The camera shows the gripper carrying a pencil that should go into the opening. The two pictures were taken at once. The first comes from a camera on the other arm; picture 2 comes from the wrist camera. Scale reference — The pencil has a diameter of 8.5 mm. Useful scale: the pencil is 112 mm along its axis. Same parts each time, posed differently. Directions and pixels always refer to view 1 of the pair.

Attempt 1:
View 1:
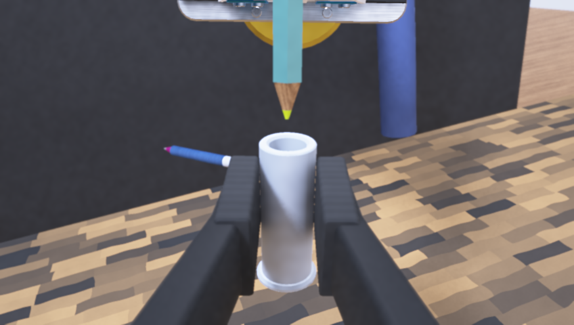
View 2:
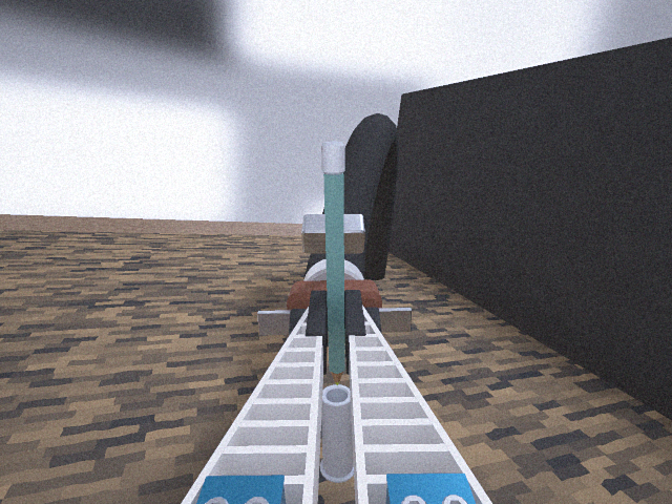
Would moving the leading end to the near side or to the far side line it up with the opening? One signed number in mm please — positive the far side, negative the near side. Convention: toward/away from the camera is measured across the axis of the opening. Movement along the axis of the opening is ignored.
-1.5
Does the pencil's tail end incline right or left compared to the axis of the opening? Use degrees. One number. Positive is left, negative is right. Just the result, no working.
0
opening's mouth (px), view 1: (287, 142)
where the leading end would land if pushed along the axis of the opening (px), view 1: (286, 140)
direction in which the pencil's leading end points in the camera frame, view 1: [-0.01, 0.95, 0.32]

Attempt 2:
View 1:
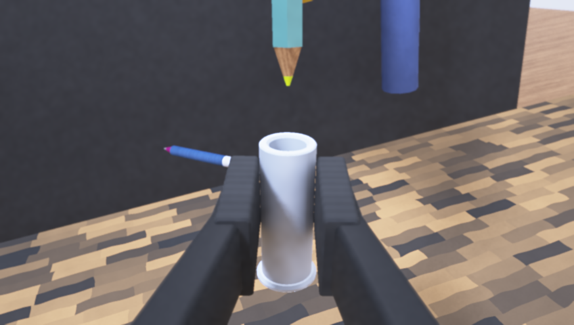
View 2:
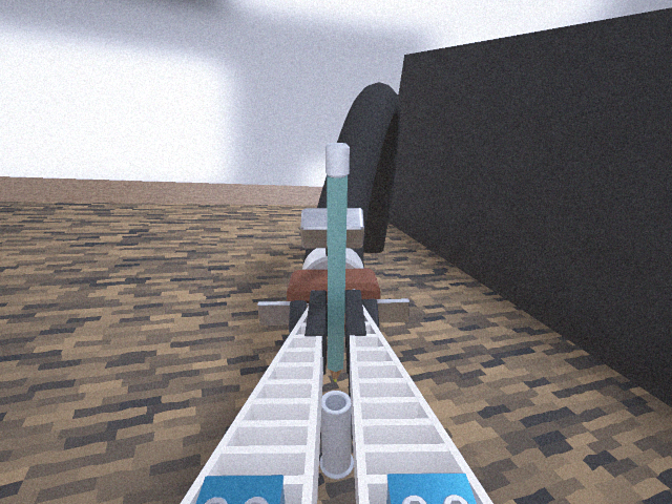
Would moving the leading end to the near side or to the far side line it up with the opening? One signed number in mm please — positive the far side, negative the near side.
-2.8
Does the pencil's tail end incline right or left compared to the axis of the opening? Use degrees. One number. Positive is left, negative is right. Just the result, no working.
1
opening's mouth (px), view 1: (287, 142)
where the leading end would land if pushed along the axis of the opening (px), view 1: (287, 138)
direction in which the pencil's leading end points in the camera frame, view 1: [0.01, 0.93, 0.37]

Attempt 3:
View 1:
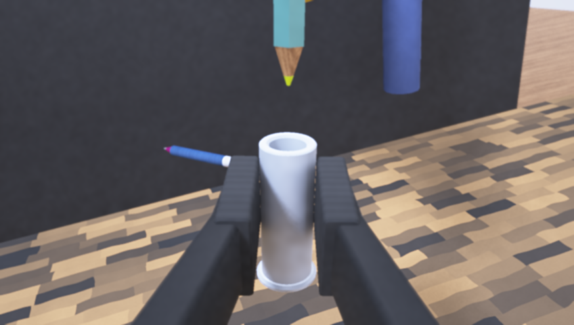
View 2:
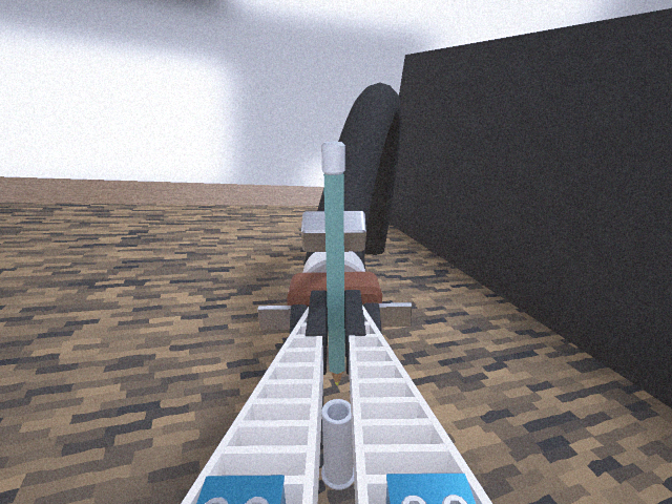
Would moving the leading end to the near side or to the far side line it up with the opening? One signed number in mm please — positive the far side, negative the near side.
0.0
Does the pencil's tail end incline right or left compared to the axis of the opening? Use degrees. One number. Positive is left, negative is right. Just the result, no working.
0
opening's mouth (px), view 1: (287, 142)
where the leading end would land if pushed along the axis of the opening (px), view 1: (287, 142)
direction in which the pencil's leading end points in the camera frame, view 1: [-0.01, 0.91, 0.42]

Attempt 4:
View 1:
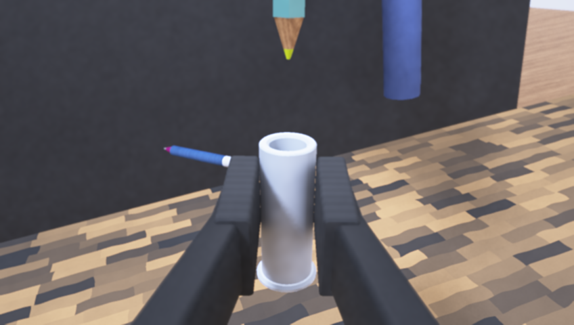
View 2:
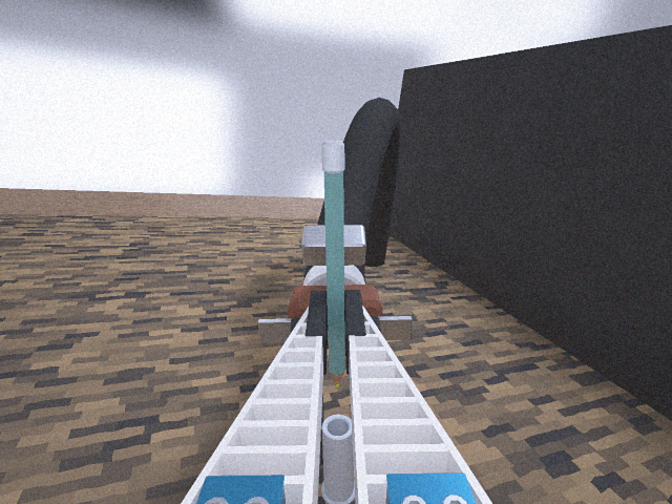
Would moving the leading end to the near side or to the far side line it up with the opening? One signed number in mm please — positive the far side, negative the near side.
1.0
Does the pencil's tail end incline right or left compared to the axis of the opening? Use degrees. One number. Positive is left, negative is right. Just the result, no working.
0
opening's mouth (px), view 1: (287, 142)
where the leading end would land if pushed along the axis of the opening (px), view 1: (287, 144)
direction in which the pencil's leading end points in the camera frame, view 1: [-0.01, 0.90, 0.43]

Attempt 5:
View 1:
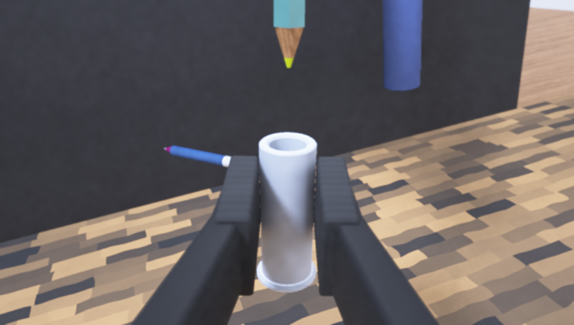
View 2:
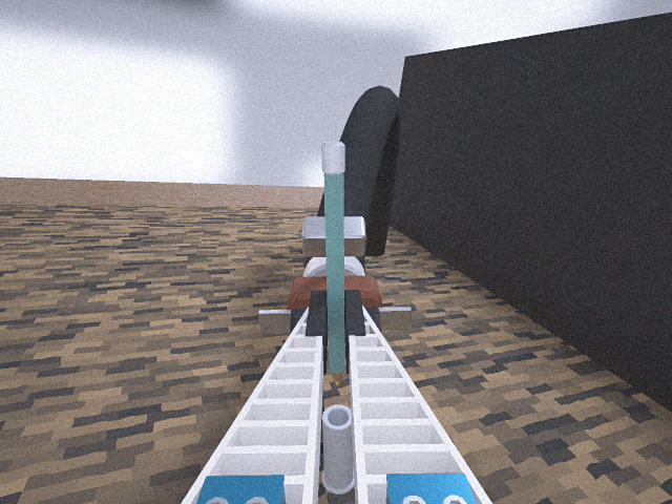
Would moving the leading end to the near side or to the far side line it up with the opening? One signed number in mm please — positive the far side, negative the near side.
-0.6
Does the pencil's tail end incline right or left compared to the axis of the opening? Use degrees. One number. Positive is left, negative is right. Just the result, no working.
0
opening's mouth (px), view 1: (287, 142)
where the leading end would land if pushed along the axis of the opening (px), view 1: (288, 141)
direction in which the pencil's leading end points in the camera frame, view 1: [-0.01, 0.91, 0.42]

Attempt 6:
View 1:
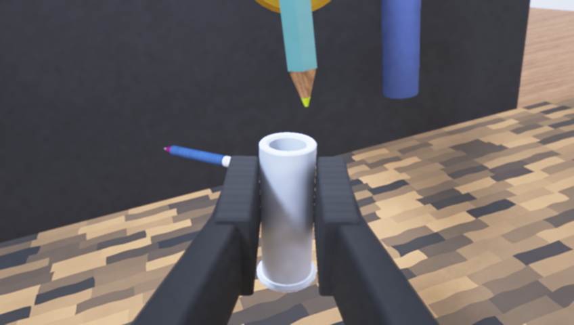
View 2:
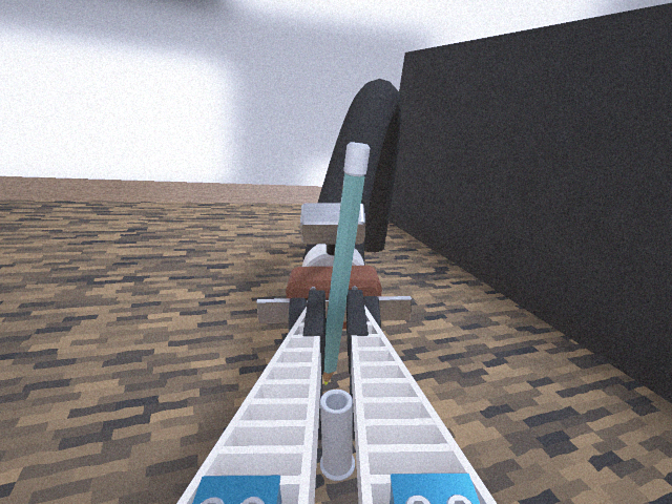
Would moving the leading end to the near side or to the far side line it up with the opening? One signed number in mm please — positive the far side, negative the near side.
-0.3
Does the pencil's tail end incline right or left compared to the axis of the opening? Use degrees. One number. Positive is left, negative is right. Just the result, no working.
8
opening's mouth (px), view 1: (287, 142)
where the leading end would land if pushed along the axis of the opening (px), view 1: (305, 142)
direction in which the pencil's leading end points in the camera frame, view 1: [0.12, 0.90, 0.42]
